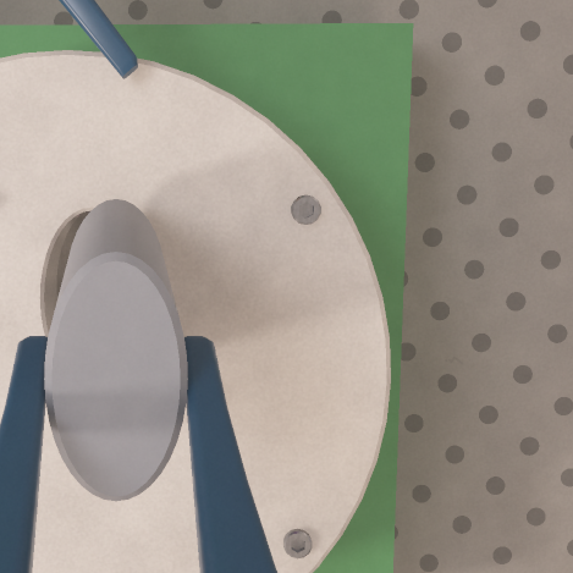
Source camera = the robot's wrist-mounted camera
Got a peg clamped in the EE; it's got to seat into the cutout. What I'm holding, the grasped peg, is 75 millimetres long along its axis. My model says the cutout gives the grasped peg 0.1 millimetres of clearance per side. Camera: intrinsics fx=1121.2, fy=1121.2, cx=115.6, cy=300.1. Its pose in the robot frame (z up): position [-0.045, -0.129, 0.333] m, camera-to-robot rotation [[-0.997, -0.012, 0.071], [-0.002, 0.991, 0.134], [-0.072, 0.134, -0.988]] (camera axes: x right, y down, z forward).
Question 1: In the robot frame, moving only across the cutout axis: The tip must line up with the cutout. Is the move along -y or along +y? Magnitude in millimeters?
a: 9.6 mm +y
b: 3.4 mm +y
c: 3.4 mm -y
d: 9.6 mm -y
b
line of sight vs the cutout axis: 9°

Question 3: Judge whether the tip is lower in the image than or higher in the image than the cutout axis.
higher

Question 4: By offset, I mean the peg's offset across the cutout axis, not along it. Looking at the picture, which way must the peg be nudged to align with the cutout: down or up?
Down
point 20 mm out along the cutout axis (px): (83, 311)
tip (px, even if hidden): (116, 288)

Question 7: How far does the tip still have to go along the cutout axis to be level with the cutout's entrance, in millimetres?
Unclear from nearly end-on: about 0 to 19 mm. A look from the side would settle it.

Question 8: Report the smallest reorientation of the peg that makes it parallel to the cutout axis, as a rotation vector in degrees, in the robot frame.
[4, 4, 0]

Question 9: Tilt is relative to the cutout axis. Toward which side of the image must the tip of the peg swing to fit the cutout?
Right
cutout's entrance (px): (92, 298)
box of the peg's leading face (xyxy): [71, 205, 160, 369]

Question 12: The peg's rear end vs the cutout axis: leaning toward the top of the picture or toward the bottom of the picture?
down

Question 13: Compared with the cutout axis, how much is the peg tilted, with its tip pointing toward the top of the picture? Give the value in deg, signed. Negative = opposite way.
4
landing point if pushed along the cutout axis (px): (118, 284)

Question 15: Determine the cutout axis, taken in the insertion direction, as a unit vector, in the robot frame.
[0.00, 0.00, -1.00]
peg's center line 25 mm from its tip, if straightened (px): (106, 304)
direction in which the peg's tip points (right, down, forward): [0.00, -0.20, 0.98]
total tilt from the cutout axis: 5°
